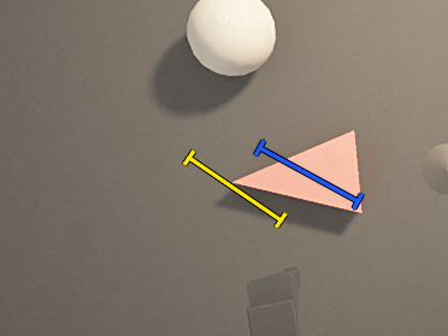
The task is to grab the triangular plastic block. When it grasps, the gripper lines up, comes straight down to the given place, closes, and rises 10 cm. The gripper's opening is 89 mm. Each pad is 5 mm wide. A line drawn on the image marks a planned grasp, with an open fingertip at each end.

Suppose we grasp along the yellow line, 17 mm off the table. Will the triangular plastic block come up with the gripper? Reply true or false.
false
